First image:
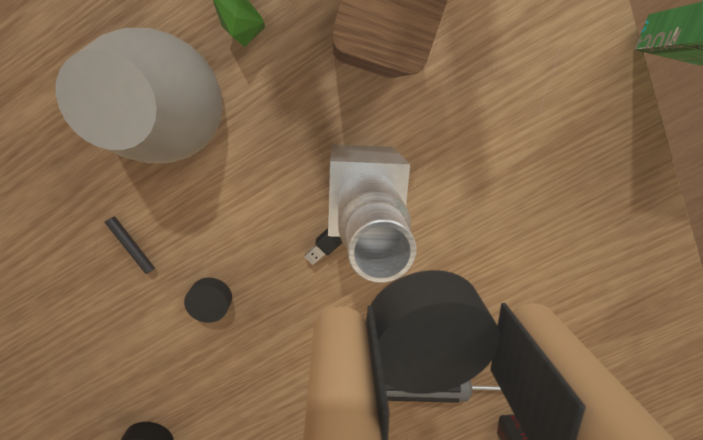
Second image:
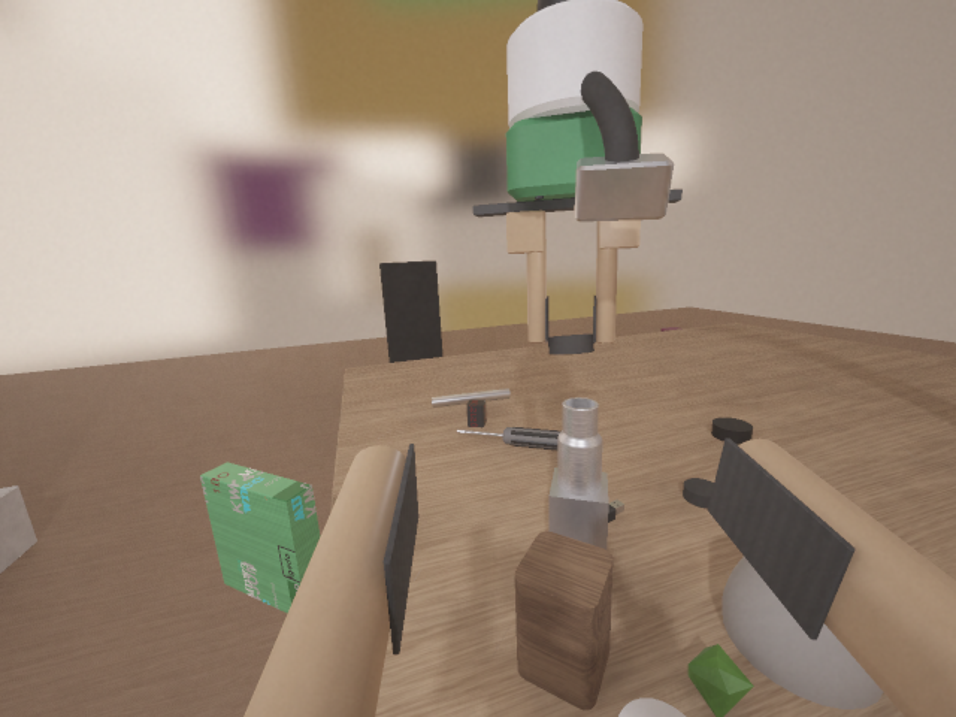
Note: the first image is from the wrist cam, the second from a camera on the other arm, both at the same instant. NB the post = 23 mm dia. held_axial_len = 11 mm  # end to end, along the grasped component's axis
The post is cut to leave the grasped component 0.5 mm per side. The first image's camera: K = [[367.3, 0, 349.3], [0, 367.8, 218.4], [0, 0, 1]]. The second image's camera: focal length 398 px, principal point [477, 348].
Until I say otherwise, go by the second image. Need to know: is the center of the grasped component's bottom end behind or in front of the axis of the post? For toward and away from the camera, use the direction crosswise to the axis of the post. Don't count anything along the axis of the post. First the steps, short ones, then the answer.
The second image: leading end at [571, 352], post at [580, 403]
The first image: leading end at [422, 316], post at [382, 252]
Let g be the gap along the axis, d the offset away from the second image's camera, and s the offset to the right in the second image
s ≈ -6.0 mm
In the second image it looks 32.1 mm out along the axis: 0.93 g + 0.36 d = 32.1
In the first image it looks 17.5 mm out along the axis: 0.43 g + 0.87 d - 0.25 s = 17.5
Solving: g = 33.9 mm, d = 1.6 mm
So: behind
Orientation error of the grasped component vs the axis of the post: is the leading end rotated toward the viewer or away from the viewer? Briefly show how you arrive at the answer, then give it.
If it were straight, the grasped component would be seen about 76° from end-on
It's seen about 86° from end-on
Its tail end leans 86 - 76 = 10° away from the viewer, so its leading end points toward the viewer
So: toward
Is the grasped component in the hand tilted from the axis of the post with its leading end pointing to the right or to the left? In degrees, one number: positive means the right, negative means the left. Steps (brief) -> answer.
Leading end at [571, 352]
10 mm back along its center line: [570, 337]
If it were straight, that would be at [571, 337]
The difference has a component of 1.2 px to the left
At about 1.6 px/mm, that's 1.2 / 1.6 = 0.7 mm
Its tail end leans asin(0.7 / 10) = 4° that way, so its leading end points to the right
So: 4
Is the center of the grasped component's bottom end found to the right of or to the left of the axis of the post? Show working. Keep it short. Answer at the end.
Leading end at [571, 352], post at [580, 403]
Gap along the axis ≈ 33.9 mm
Pushed straight on, it lands at [571, 402]
Its miss has a component of 9.3 px to the left
Scale that way ≈ 1.56 px/mm
Offset = 9.3 / 1.56 = 6.0 mm
So: left
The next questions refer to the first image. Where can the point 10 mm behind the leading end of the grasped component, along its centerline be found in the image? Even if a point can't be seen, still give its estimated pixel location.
[435, 348]
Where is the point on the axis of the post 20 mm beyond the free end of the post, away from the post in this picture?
[390, 283]
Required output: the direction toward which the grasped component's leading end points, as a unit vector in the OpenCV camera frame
[-0.11, -0.48, 0.87]
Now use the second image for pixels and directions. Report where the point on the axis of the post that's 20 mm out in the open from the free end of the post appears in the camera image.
[580, 374]
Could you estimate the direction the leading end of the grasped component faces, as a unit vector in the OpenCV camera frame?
[0.08, 1.00, 0.05]
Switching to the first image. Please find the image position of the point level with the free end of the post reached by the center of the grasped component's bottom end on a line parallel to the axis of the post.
[400, 256]
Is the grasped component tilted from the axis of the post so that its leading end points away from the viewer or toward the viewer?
toward
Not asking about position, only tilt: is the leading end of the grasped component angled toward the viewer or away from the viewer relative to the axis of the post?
toward
